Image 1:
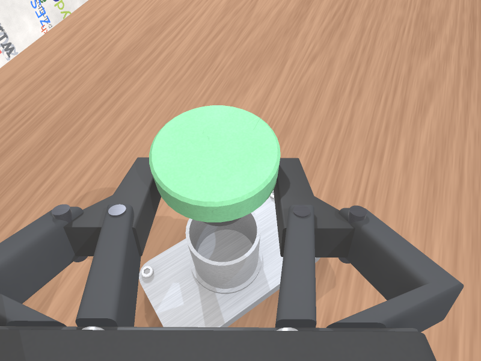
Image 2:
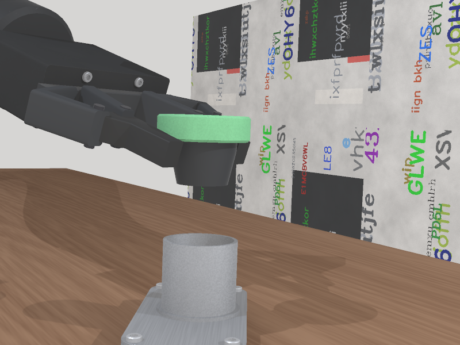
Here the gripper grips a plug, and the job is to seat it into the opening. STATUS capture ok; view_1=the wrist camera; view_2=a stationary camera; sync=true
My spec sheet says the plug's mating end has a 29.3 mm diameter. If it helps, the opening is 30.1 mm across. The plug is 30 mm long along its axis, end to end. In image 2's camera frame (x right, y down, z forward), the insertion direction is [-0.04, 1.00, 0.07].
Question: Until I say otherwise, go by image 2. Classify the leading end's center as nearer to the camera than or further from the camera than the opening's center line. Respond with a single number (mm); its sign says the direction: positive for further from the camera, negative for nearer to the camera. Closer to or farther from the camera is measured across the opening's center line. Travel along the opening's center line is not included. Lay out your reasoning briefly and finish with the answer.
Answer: Image 2: leading end at [202, 183], opening at [200, 239]
Image 1: leading end at [220, 200], opening at [223, 229]
Let g be the gap along the axis, d the offset away from image 2's camera, and s the offset to the right in image 2
s ≈ -0.1 mm
In image 2 it looks 24.4 mm out along the axis: 0.98 g + 0.18 d = 24.4
In image 1 it looks 0.1 mm across the axis (right is positive): -0.86 d - 0.52 s = 0.1
Solving: g = 24.9 mm, d = -0.1 mm
=> -0.1
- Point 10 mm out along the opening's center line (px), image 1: [221, 218]
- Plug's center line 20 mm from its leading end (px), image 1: [216, 168]
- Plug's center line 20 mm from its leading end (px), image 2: [203, 138]
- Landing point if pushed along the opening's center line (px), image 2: [200, 239]
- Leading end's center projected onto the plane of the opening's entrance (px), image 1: [223, 229]
